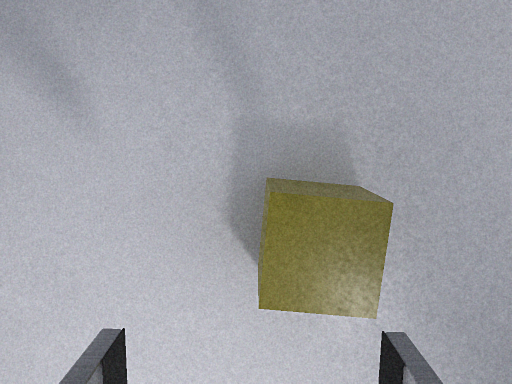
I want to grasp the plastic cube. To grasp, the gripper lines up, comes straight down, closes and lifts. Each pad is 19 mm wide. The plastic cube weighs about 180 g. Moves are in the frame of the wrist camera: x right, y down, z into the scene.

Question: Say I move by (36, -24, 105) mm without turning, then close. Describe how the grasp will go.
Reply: It's held firmly, and lifts cleanly.

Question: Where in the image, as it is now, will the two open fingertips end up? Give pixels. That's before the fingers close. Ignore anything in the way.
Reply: (252, 233) and (380, 235)
